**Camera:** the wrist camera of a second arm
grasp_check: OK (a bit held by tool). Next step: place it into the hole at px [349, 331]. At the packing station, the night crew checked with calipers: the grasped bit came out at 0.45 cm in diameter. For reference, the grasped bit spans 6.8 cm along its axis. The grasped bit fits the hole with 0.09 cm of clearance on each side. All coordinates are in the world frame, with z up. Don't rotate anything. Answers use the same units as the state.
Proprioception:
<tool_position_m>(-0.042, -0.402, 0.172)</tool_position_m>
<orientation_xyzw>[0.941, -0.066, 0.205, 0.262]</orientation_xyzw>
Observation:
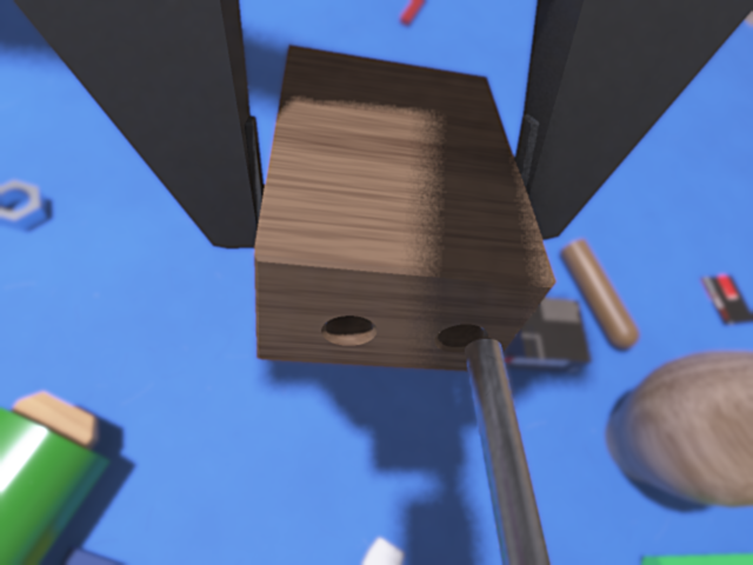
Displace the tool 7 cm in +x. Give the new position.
(0.028, -0.402, 0.172)

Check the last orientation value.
[0.941, -0.066, 0.205, 0.262]
